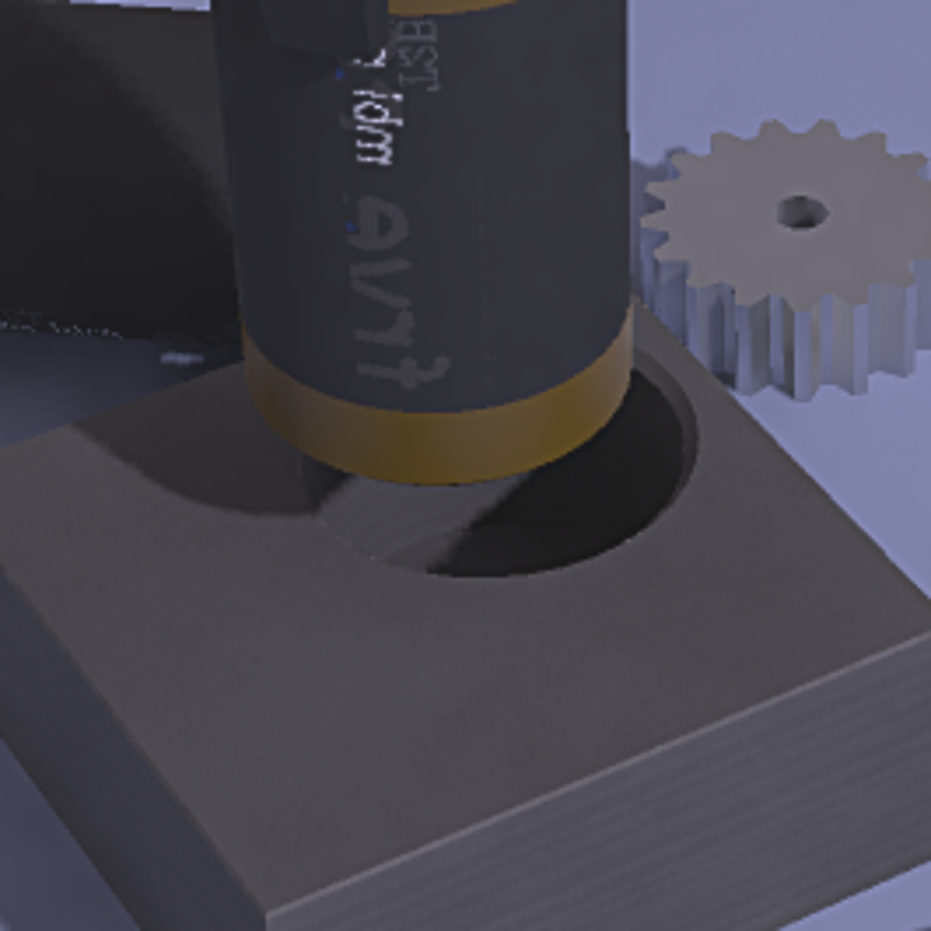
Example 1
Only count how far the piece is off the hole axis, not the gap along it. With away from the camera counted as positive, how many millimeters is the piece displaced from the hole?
-11.4 mm

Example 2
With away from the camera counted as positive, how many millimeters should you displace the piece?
11.4 mm

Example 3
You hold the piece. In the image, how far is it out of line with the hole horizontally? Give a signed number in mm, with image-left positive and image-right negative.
+6.4 mm

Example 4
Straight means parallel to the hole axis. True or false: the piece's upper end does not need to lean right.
true

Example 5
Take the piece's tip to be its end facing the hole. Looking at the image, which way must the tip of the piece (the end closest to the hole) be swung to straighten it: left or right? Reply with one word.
right

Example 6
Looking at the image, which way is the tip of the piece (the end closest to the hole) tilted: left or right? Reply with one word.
left
